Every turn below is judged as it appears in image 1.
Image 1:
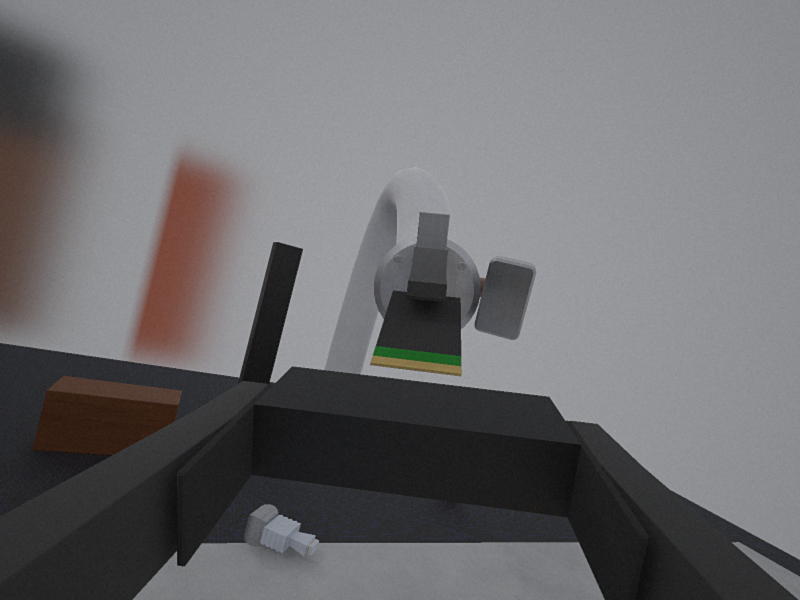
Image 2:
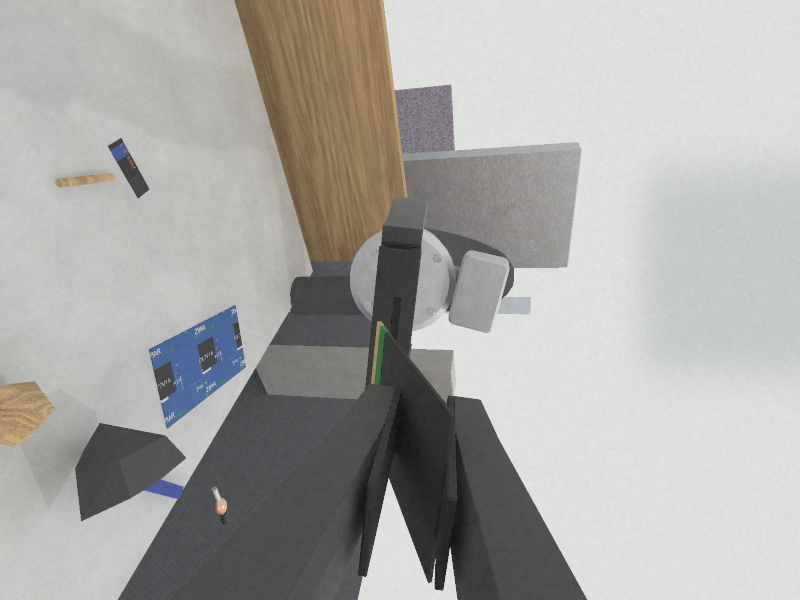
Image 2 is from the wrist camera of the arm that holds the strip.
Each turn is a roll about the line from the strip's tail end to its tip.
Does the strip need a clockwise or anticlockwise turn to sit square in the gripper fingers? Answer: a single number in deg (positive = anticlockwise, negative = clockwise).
0

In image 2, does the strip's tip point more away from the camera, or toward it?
away

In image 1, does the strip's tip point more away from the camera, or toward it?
toward
